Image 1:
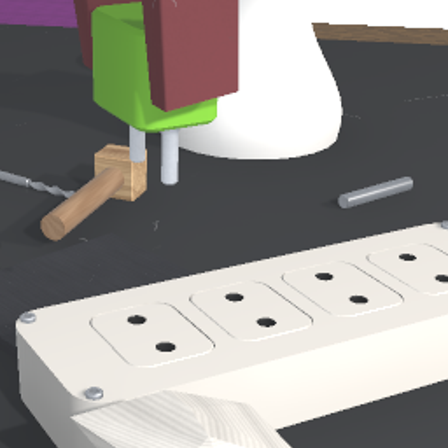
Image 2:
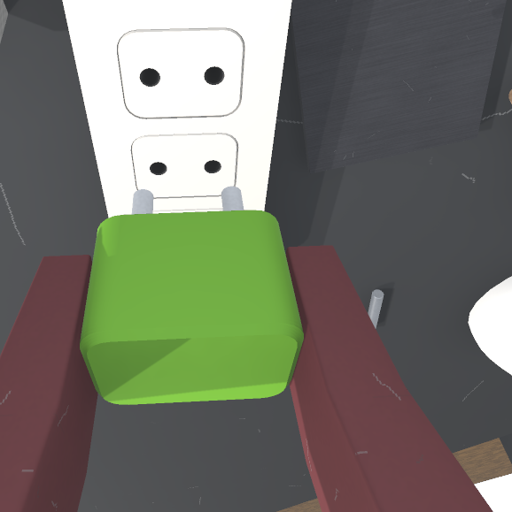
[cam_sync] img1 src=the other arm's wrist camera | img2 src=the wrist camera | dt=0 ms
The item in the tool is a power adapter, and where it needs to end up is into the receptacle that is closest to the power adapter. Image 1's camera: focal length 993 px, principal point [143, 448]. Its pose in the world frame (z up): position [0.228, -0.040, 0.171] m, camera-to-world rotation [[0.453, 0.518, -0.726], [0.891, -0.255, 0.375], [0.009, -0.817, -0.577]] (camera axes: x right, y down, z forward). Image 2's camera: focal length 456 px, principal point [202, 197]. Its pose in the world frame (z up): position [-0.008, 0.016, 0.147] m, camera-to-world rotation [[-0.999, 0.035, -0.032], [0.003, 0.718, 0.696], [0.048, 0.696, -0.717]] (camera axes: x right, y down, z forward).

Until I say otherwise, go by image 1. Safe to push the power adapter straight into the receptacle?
Yes. It's lined up and straight, so guide it straight in.
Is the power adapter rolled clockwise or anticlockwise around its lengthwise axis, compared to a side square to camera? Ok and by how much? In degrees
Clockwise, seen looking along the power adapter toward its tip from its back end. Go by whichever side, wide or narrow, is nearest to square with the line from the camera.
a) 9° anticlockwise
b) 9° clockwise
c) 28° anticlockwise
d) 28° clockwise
c
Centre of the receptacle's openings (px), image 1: [150, 333]
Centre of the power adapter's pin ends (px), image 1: [153, 171]
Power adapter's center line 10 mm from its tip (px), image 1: [153, 134]
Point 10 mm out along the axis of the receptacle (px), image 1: [151, 303]
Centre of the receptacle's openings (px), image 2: [182, 76]
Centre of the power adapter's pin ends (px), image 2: [187, 193]
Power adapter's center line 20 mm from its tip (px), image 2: [190, 267]
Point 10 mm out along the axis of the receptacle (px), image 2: [182, 94]
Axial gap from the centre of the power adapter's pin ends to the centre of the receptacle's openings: 50.1 mm
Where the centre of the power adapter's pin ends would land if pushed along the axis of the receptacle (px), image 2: [183, 76]
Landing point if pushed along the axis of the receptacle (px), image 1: [150, 332]
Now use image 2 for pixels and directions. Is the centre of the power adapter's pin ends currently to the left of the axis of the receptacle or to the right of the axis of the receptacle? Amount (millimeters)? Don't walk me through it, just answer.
0.3 mm right
